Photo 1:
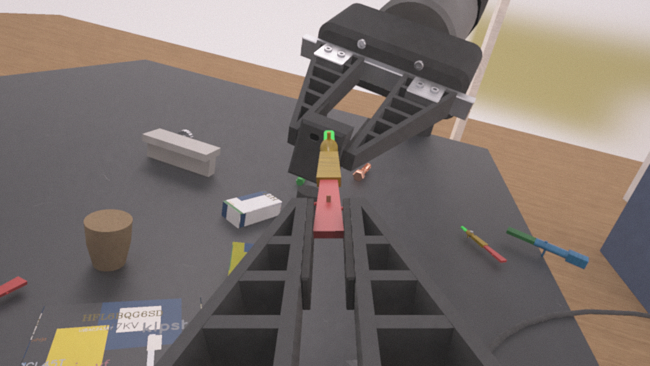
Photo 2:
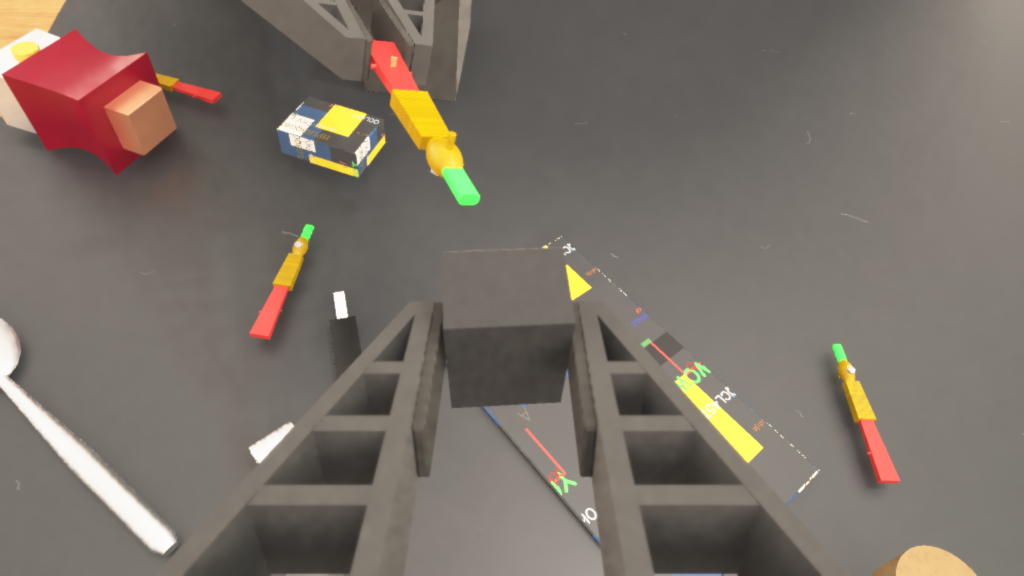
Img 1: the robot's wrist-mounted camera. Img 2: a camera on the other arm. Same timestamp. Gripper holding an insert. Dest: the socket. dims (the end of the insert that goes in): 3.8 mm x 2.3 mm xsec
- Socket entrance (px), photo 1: (314, 137)
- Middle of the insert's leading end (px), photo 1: (329, 133)
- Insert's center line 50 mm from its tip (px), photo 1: (328, 209)
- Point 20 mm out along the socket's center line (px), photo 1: (296, 149)
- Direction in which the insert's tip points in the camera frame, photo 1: [0.01, -0.52, 0.86]
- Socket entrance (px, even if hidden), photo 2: (515, 264)
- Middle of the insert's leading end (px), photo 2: (469, 199)
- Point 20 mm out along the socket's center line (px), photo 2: (507, 182)
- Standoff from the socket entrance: 8.9 mm
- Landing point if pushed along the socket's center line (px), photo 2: (471, 239)
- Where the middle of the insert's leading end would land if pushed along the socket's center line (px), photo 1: (335, 128)

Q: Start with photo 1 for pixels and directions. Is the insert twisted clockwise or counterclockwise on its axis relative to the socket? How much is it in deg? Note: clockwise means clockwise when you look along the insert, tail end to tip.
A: Counterclockwise, 16 deg

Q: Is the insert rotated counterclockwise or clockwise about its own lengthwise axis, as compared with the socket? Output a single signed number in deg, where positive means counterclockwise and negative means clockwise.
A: 16

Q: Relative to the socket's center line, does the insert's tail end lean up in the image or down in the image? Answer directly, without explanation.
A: Down

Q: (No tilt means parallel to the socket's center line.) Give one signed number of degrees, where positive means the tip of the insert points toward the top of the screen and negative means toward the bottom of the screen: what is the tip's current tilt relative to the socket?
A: 11

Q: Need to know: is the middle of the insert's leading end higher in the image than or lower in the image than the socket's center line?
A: Higher

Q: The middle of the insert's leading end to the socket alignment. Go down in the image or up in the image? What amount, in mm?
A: Down, 4.3 mm

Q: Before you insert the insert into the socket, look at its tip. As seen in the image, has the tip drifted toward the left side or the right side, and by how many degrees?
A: The left side, 16 degrees

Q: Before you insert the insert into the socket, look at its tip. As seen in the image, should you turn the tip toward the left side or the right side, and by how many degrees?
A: The right side, 16 degrees

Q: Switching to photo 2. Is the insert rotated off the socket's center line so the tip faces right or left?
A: Right
